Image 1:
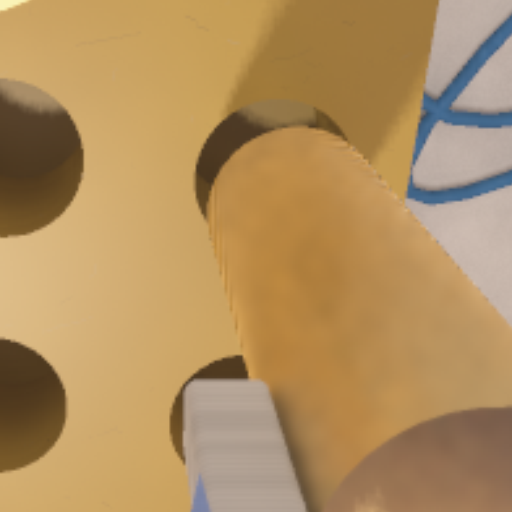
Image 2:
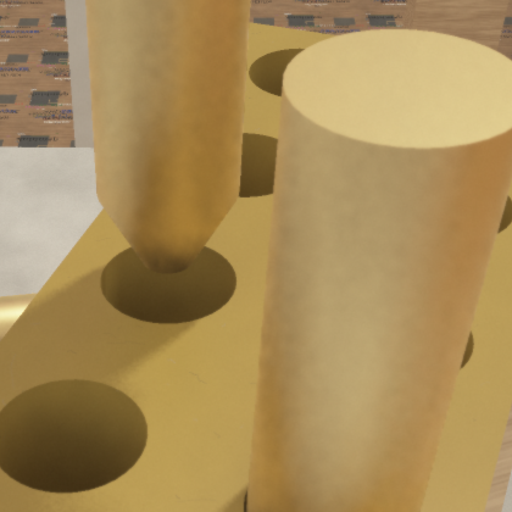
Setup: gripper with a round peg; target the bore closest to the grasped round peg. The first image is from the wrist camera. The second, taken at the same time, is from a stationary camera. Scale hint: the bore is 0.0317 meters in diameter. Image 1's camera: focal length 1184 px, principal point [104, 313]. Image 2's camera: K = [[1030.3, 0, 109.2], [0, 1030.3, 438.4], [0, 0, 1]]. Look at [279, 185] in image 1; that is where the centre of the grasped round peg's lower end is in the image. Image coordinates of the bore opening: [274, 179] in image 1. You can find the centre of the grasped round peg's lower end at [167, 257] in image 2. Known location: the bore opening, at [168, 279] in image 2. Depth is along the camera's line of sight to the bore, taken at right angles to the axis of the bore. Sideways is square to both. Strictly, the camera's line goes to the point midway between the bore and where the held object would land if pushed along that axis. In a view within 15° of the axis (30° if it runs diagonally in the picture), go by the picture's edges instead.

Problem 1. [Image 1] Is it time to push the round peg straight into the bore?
Yes. It's lined up and straight, so guide it straight in.
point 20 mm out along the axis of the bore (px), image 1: [289, 207]
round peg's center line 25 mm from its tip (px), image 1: [299, 223]
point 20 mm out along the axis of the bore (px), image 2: [168, 206]
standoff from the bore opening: 7 mm
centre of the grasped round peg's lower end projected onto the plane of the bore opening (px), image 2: [167, 281]
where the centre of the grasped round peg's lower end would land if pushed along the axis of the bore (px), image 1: [274, 177]

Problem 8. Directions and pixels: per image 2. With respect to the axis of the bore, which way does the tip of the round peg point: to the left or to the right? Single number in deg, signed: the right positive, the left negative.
0.0
